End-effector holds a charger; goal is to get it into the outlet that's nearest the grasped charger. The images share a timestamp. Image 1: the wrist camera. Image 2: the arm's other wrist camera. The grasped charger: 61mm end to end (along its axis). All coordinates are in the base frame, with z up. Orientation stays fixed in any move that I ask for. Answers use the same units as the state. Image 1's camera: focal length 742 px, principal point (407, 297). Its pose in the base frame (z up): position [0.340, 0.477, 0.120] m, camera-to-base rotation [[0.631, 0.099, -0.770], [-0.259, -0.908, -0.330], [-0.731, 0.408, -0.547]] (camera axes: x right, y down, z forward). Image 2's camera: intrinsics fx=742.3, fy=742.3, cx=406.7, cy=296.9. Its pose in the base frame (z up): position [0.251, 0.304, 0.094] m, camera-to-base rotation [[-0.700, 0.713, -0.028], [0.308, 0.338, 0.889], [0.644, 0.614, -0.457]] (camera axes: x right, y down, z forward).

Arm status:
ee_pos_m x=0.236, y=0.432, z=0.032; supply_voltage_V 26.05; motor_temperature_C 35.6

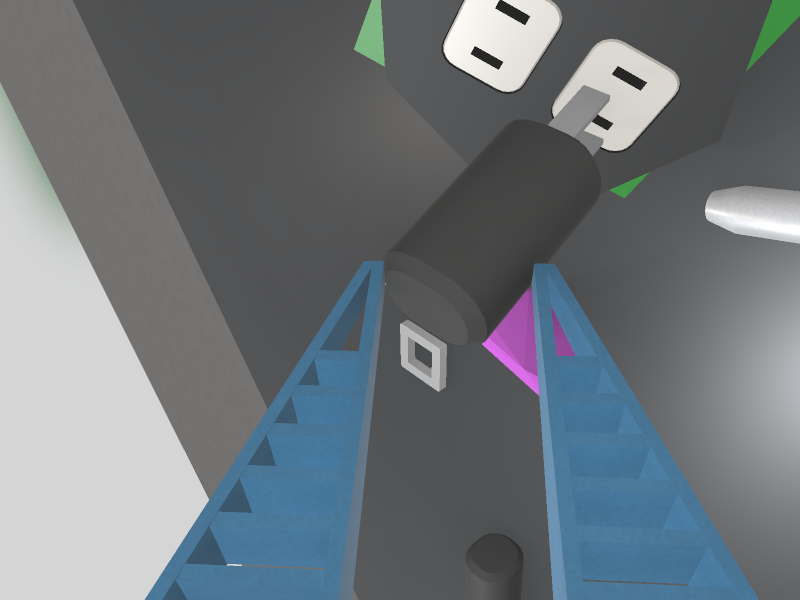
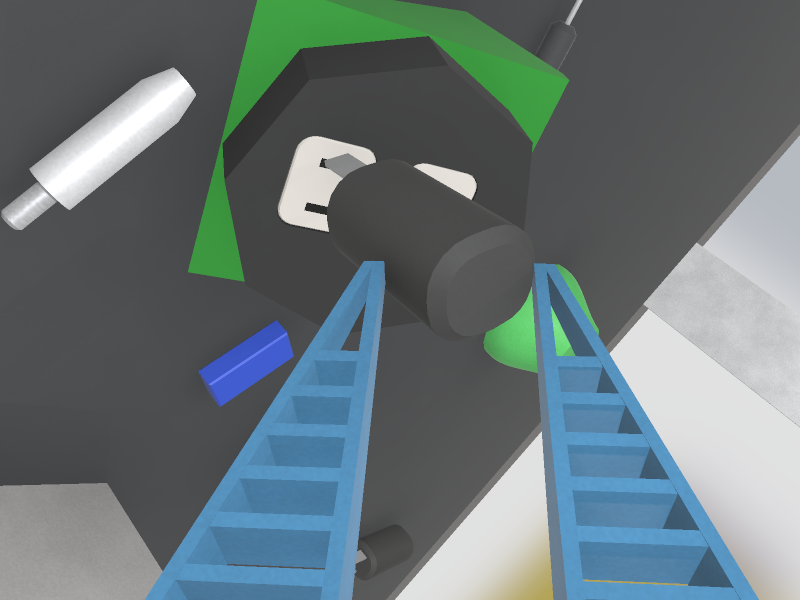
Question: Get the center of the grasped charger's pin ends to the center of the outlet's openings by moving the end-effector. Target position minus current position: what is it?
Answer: x=0.003, y=0.002, z=-0.003
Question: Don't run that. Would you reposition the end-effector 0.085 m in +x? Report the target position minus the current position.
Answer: x=0.085, y=0.000, z=0.000
